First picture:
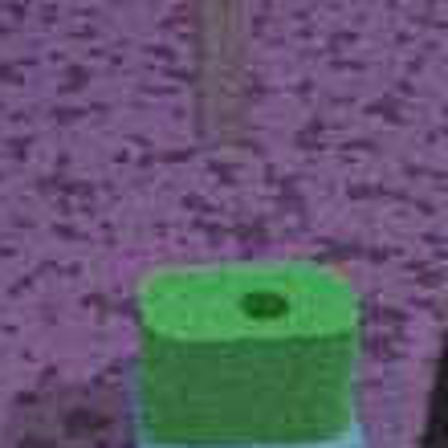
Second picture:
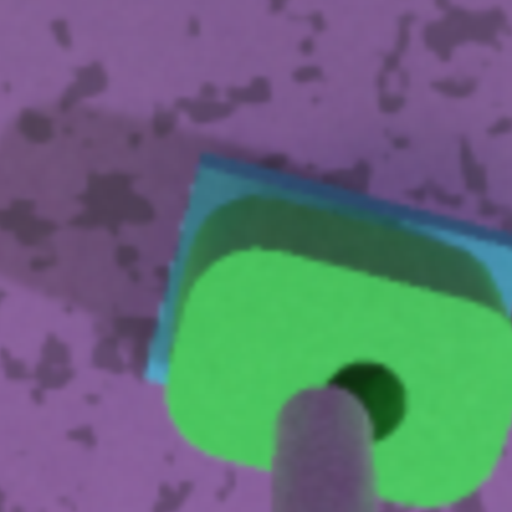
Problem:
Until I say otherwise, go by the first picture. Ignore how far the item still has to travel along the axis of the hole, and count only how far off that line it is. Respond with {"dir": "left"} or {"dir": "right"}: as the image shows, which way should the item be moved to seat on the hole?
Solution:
{"dir": "right"}
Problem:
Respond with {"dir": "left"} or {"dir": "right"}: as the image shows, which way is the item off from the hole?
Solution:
{"dir": "left"}
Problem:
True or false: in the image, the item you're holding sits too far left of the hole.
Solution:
True
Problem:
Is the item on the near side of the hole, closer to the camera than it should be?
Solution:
No
